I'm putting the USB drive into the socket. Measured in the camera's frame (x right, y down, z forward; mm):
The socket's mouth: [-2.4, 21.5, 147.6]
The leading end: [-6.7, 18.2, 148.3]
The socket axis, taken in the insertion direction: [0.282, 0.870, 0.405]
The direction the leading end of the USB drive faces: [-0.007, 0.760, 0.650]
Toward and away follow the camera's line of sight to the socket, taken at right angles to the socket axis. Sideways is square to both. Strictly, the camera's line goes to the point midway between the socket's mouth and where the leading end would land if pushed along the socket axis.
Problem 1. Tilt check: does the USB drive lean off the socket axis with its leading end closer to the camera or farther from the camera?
farther

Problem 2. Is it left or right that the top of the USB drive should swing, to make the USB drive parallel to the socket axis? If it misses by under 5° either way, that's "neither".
left

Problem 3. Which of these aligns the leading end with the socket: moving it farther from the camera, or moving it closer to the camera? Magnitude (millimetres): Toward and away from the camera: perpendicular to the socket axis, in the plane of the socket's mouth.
closer, 3 mm

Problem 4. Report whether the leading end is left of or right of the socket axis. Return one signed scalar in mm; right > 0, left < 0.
-3
